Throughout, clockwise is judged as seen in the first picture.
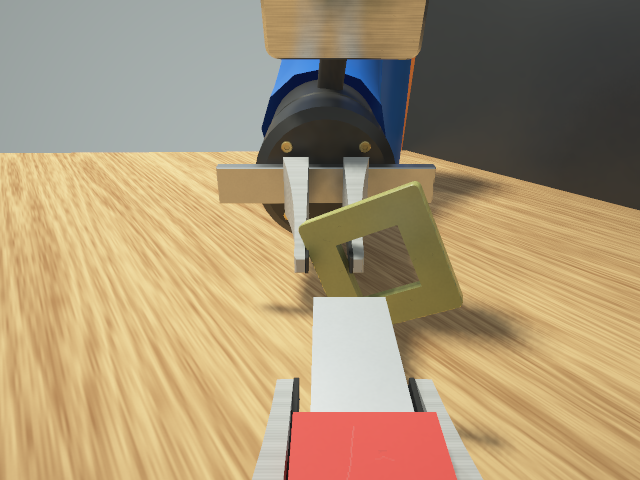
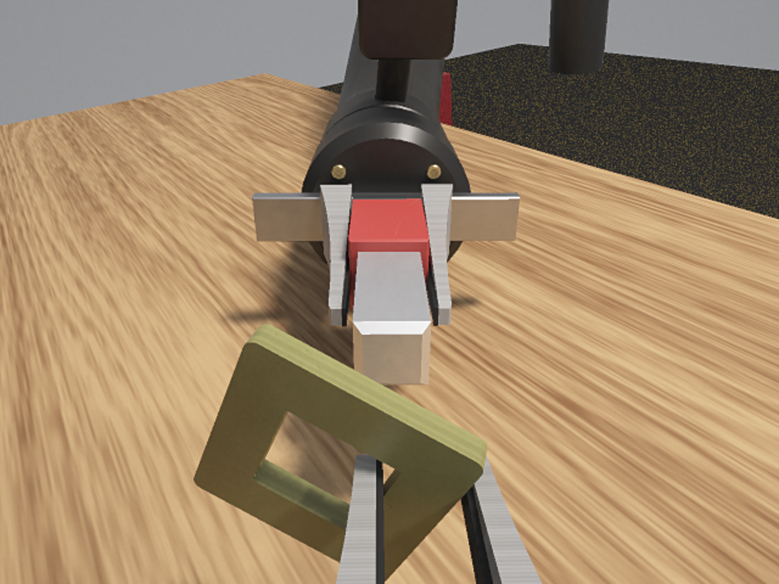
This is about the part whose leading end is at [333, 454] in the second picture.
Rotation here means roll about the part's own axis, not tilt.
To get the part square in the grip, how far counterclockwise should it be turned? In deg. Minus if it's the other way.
-24
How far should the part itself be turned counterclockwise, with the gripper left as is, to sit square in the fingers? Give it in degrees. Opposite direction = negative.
-24
